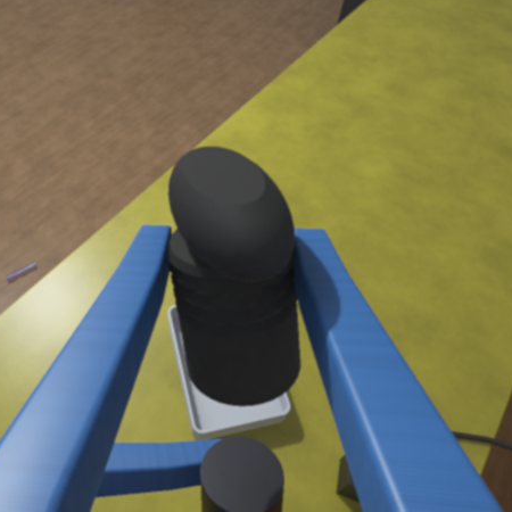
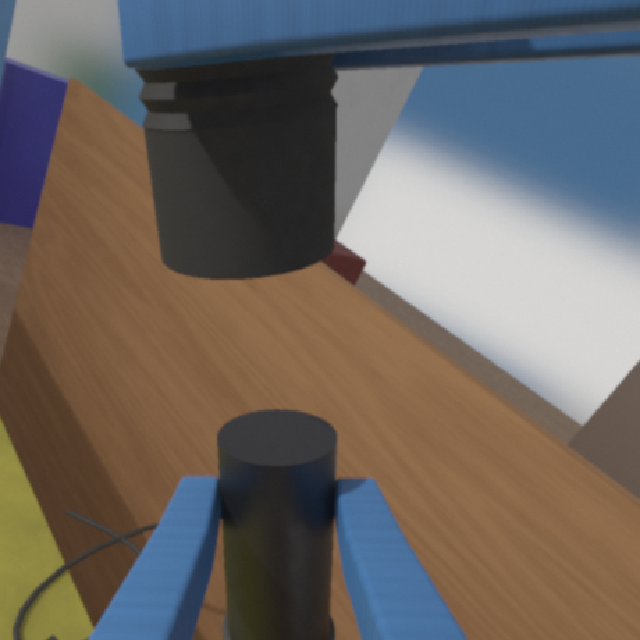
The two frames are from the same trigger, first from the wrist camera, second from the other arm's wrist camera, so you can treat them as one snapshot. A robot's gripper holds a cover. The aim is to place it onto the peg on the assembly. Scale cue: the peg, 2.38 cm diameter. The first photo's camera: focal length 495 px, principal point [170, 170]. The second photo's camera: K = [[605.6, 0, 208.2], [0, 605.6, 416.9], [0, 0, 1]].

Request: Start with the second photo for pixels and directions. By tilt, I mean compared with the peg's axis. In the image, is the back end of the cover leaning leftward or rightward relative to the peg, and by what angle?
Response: Leftward, 2°
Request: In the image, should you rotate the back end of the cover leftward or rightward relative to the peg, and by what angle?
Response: Rightward, 2°
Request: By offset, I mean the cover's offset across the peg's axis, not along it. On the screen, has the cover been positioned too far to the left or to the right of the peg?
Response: It has been positioned too far to the left.
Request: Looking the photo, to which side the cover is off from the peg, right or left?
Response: Left
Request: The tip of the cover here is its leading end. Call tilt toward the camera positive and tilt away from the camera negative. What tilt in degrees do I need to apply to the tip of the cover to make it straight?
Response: +6°
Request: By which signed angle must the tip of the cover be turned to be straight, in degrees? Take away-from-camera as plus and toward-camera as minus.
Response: -6°
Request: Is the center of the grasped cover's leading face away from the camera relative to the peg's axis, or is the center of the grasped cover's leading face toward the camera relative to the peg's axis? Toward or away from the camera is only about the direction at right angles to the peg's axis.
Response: away
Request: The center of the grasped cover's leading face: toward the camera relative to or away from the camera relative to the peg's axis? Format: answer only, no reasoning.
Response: away
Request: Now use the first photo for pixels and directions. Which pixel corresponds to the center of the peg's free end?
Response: [241, 472]
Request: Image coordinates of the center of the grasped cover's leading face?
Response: [242, 361]
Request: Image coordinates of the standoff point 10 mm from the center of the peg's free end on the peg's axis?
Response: [242, 447]
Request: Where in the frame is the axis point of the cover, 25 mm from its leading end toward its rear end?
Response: [233, 283]
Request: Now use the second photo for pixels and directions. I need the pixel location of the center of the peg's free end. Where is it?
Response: [276, 435]
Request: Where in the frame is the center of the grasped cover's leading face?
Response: [247, 250]
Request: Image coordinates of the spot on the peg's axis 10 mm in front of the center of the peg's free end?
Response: [276, 389]
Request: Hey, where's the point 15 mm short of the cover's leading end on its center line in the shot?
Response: [241, 159]
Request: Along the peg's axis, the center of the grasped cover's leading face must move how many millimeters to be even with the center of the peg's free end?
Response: 35.9 mm
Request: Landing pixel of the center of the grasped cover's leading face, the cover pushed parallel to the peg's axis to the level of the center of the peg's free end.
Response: [251, 431]
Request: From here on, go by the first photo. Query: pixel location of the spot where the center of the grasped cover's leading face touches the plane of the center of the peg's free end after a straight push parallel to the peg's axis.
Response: [241, 456]
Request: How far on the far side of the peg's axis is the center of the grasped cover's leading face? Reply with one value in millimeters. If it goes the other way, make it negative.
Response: 5.1
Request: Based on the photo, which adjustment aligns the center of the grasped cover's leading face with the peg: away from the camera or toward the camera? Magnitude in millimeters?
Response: 5.1 mm toward
